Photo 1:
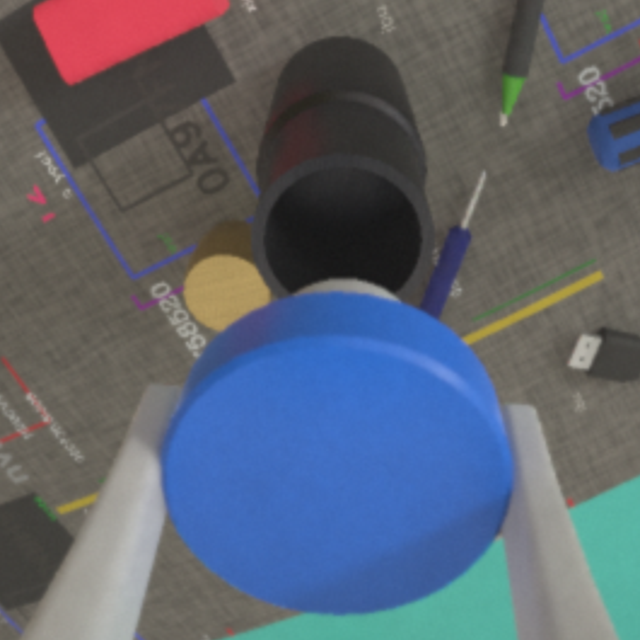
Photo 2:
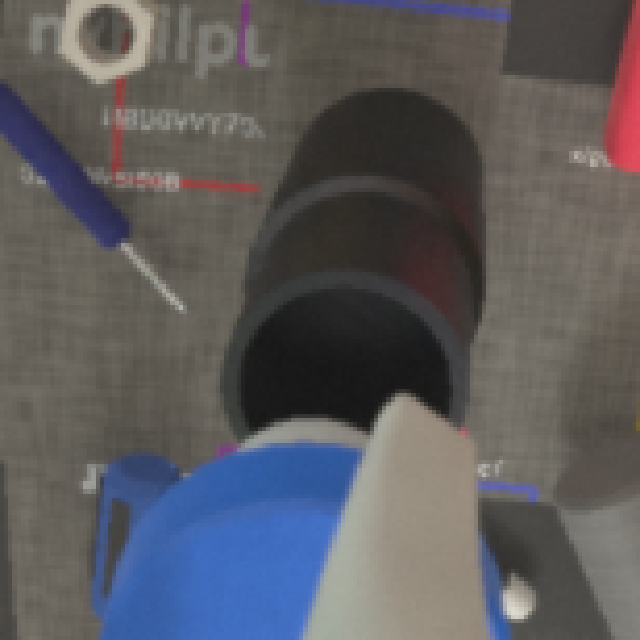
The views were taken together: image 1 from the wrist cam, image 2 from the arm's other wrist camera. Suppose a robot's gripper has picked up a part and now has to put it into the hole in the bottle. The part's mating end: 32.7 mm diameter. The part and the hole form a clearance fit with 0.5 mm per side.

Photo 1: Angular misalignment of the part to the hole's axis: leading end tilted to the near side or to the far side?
far side
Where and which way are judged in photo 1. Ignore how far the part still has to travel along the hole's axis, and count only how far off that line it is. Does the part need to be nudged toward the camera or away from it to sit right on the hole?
Toward it
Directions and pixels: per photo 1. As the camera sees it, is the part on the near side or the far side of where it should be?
the far side
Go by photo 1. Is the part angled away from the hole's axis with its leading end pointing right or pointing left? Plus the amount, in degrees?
2 deg right
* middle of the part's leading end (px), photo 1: [343, 350]
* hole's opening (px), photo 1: [342, 242]
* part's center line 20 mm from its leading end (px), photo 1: [340, 412]
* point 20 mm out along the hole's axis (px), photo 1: [343, 284]
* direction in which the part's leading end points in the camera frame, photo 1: [0.01, -0.22, 0.98]
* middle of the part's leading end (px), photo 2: [311, 512]
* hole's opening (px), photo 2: [344, 390]
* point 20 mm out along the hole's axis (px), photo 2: [333, 446]
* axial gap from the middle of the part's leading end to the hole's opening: 41.8 mm
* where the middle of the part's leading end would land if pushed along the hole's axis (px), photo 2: [336, 383]
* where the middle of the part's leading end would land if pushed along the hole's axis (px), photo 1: [341, 248]
